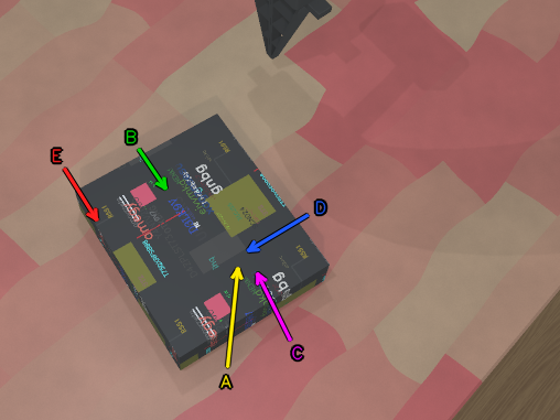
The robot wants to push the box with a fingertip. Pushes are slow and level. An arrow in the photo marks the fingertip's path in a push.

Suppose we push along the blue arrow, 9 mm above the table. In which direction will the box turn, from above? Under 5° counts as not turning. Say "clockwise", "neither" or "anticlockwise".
clockwise

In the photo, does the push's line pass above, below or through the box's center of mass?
Below it

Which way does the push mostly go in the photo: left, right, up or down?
left

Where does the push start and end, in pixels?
From (307, 215) to (248, 250)
